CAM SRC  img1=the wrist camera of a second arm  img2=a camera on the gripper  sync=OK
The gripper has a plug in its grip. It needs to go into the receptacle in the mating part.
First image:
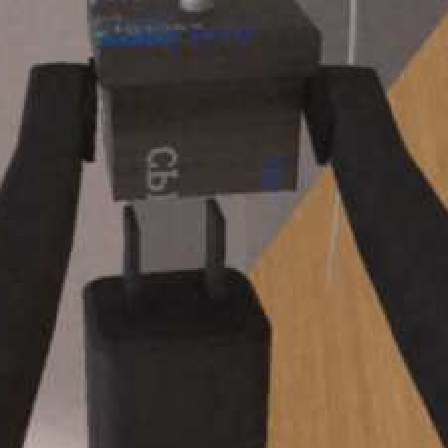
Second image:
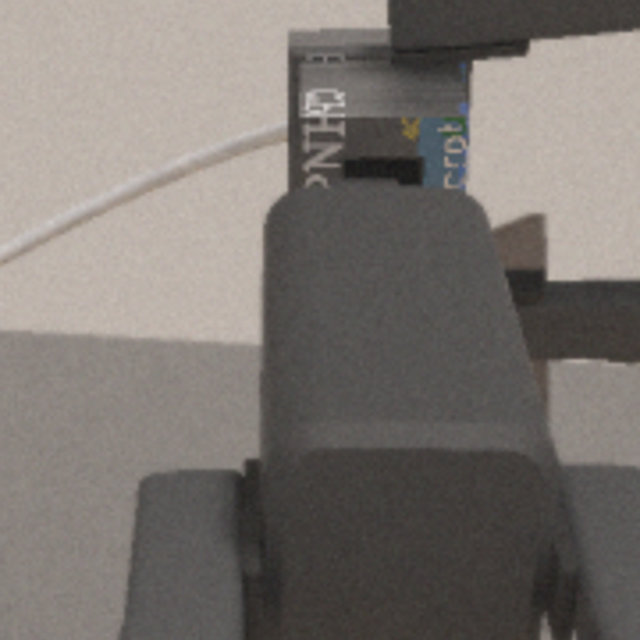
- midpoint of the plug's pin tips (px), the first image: (173, 211)
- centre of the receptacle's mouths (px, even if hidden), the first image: (194, 164)
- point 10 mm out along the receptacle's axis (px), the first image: (193, 224)
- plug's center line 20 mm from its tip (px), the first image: (173, 325)
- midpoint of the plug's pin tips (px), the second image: (360, 246)
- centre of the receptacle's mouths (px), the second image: (380, 231)
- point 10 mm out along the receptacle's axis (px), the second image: (383, 274)
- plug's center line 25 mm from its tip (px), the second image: (376, 372)
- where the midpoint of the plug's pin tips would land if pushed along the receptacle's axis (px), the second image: (359, 208)
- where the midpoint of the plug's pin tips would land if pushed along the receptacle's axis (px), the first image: (173, 157)
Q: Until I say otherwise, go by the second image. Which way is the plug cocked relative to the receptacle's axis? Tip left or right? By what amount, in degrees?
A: 3° left
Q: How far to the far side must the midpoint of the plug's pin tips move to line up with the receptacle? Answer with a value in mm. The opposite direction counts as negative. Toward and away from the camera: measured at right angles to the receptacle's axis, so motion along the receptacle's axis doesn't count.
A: +2.6
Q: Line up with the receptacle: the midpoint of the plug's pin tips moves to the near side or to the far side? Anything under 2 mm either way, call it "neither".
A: far side
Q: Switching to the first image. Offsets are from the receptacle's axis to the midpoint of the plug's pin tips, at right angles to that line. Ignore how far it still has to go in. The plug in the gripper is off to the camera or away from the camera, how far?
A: Away from the camera, 1.8 mm.
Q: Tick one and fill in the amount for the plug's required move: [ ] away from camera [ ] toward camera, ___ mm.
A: Toward camera, 1.8 mm
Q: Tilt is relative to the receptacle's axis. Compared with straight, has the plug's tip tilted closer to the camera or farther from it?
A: Farther from the camera.
